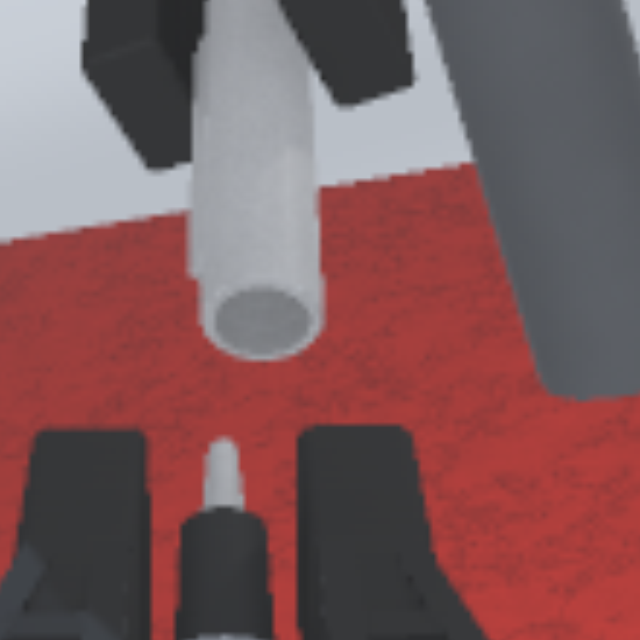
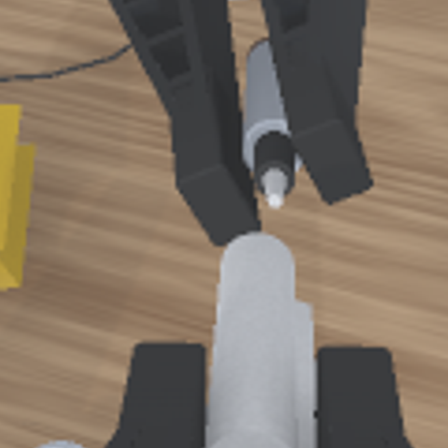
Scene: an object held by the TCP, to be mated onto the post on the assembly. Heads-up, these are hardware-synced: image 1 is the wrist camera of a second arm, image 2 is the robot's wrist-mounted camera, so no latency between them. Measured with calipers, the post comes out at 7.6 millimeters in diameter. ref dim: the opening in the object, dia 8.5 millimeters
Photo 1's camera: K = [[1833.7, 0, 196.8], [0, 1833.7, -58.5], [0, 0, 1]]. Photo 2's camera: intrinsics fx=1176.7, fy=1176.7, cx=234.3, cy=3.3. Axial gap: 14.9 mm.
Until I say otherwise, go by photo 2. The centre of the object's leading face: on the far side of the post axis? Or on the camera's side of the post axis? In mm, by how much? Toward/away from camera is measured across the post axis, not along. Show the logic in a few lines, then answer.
Photo 2: leading end at (257, 264), post at (274, 201)
Photo 1: leading end at (262, 321), post at (222, 448)
Let g be the gap along the axis, d the offset away from photo 2's camera, and s the offset to the right in photo 2
s ≈ -2.6 mm
In photo 2 it looks 9.3 mm out along the axis: 0.44 g + 0.9 d + 0.01 s = 9.3
In photo 1 it looks 10.8 mm out along the axis: 0.8 g - 0.55 d - 0.24 s = 10.8
Solving: g = 14.9 mm, d = 3.1 mm
Answer: 3.1 mm to the far side
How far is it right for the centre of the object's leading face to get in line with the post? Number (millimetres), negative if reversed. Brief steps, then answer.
Leading end at (257, 264), post at (274, 201)
Gap along the axis ≈ 14.9 mm
Pushed straight on, it lands at (258, 218)
Its miss has a component of 16.1 px left
Scale that way ≈ 6.25 px/mm
Offset = 16.1 / 6.25 = 2.6 mm
Answer: 2.6
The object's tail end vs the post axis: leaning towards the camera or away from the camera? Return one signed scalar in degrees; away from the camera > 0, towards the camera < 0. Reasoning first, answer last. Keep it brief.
If it were straight, the object would be seen about 29° from end-on
It's seen about 30° from end-on
Its tail end leans 30 - 29 = 1° away from the camera, so its leading end points towards the camera
Answer: 1
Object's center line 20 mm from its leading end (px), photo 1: (259, 165)
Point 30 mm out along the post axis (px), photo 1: (219, 185)
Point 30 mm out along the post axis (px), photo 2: (275, 299)
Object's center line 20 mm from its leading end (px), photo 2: (255, 342)
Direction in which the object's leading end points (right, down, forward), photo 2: [0.04, -0.31, 0.95]
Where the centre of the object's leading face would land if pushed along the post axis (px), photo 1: (267, 462)
